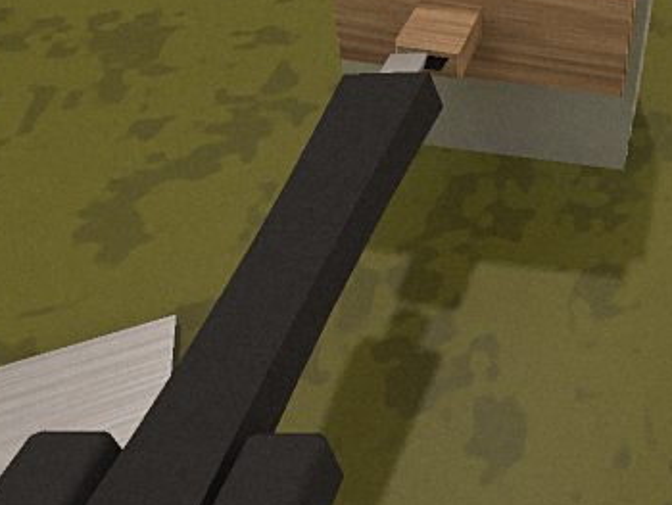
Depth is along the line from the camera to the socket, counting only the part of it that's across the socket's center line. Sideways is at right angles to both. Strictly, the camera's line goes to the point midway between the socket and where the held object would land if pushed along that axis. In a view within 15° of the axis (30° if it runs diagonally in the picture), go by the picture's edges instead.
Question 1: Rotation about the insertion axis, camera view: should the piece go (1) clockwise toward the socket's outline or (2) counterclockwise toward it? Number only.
1

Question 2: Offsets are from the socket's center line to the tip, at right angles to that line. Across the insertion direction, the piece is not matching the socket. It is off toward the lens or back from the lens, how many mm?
Toward the lens, 1.1 mm.

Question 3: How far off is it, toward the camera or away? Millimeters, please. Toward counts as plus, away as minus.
+1.1 mm

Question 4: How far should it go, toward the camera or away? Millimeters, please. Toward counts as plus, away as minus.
-1.1 mm

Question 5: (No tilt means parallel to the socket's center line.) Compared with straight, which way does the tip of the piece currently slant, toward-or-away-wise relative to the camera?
Toward the camera

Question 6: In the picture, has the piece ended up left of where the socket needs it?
Yes

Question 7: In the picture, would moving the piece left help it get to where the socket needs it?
No
